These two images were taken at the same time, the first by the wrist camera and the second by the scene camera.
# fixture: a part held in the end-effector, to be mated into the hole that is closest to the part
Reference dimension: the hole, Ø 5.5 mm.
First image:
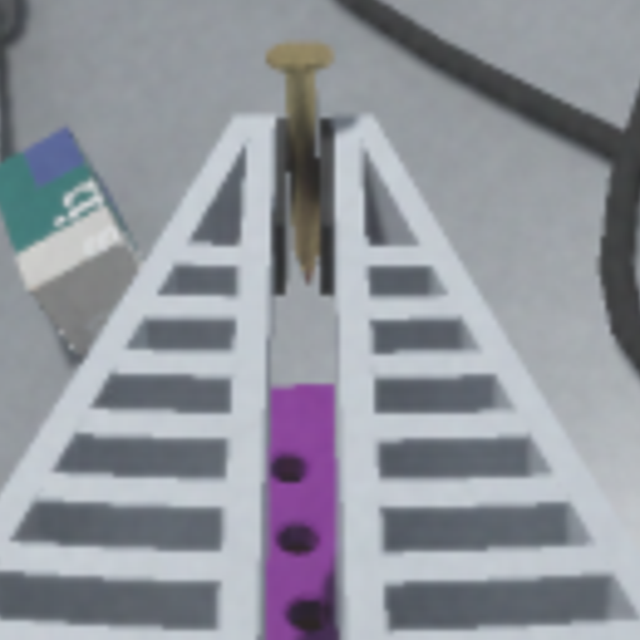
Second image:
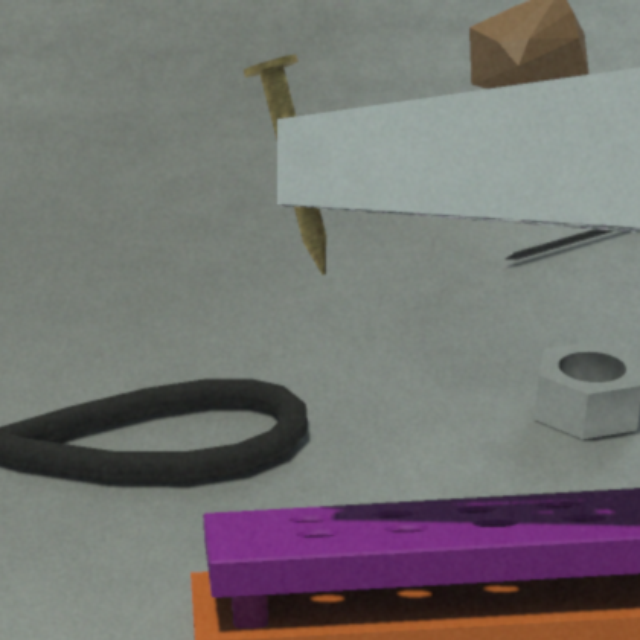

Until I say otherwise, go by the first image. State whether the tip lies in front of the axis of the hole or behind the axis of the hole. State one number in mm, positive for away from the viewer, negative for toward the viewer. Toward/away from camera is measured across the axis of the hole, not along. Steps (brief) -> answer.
The first image: tip at (308, 283), hole at (289, 466)
The second image: tip at (323, 274), hole at (318, 533)
Let g be the gap along the axis, d the offset away from the first image's camera, and s the offset to the right in the first image
s ≈ 1.3 mm
In the first image it looks 23.2 mm out along the axis: 0.66 g + 0.76 d = 23.2
In the second image it looks 37.9 mm out along the axis: 0.98 g + 0.01 d + 0.18 s = 37.9
Solving: g = 38.5 mm, d = -2.9 mm
Answer: -2.9
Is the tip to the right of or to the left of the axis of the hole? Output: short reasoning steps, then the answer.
Tip at (308, 283), hole at (289, 466)
Gap along the axis ≈ 38.3 mm
Pushed straight in, it lands at (298, 480)
Its miss has a component of 9.4 px to the right
Scale that way ≈ 7.17 px/mm
Offset = 9.4 / 7.17 = 1.3 mm
Answer: Right
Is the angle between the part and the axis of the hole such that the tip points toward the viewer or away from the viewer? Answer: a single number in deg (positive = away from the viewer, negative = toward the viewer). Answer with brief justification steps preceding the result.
If it were straight, the part would be seen about 48° from end-on
It's seen about 60° from end-on
Its rear end leans 60 - 48 = 12° away from the viewer, so its tip points toward the viewer
Answer: -12
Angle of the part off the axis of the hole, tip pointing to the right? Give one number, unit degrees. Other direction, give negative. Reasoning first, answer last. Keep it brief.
Tip at (308, 283)
30 mm back along its center line: (300, 63)
If it were straight, that would be at (319, 88)
The difference has a component of 20.4 px to the left
At about 8.7 px/mm, that's 20.4 / 8.7 = 2.3 mm
Its rear end leans asin(2.3 / 30) = 4° that way, so its tip points to the right
Answer: 4
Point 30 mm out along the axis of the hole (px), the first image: (296, 317)
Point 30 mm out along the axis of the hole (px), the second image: (308, 333)
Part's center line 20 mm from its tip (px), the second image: (289, 140)
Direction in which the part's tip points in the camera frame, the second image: [0.27, 0.95, 0.16]
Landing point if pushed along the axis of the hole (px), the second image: (335, 531)
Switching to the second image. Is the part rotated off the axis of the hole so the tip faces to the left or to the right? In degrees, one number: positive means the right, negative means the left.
12
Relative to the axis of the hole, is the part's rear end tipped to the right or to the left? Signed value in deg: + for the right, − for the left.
-12
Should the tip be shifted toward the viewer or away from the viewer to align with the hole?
Toward
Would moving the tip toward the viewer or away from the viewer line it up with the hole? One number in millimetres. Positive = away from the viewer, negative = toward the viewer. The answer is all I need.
-1.2
